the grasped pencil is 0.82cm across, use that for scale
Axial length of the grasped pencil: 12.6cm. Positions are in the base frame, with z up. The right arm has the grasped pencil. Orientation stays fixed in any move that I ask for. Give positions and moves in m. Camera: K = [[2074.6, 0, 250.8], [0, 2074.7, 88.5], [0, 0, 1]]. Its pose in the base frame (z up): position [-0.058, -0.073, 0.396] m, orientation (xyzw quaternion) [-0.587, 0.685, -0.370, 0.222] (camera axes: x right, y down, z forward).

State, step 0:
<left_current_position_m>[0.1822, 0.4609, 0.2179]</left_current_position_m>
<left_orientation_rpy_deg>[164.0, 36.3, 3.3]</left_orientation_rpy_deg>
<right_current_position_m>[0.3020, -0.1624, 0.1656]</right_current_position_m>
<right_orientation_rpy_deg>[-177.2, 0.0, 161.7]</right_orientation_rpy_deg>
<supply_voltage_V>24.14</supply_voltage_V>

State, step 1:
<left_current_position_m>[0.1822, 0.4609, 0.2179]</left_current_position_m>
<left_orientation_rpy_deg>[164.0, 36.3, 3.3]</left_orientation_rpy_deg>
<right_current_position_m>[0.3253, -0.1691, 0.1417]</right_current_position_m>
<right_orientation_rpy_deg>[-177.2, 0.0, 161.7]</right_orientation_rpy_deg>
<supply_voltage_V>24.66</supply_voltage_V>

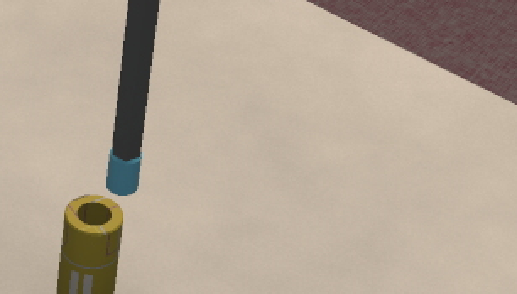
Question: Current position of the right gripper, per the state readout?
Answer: [0.3253, -0.1691, 0.1417]

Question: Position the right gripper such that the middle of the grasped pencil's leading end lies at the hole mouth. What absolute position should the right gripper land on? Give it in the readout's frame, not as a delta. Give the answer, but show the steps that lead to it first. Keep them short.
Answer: Now at [0.3253, -0.1691, 0.1417]
Move by [0.0017, 0.0059, -0.0103]
x: 0.3253 + 0.0017 = 0.3270
y: -0.1691 + 0.0059 = -0.1632
z: 0.1417 - 0.0103 = 0.1314
So: [0.3270, -0.1632, 0.1314]

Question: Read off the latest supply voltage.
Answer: 24.66 V
